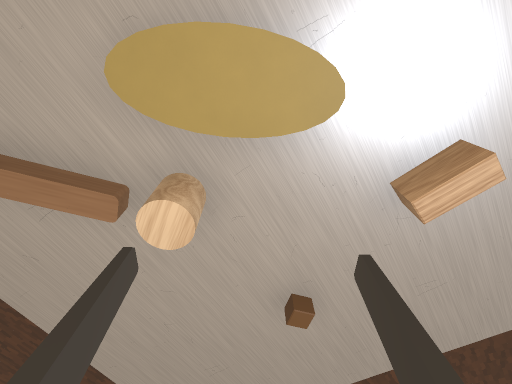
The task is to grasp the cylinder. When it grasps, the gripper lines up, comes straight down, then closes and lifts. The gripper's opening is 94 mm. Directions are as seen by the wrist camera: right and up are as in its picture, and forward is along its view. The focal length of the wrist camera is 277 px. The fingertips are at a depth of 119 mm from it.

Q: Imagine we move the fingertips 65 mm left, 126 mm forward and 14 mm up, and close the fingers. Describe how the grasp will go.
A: It's held firmly, and lifts cleanly.

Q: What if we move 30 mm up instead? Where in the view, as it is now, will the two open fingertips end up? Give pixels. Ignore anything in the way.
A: [136, 188] and [356, 195]

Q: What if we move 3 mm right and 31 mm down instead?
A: [142, 331] and [362, 336]

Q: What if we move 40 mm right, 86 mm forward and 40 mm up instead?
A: [241, 175] and [367, 179]

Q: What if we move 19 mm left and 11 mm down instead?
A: [92, 283] and [313, 289]
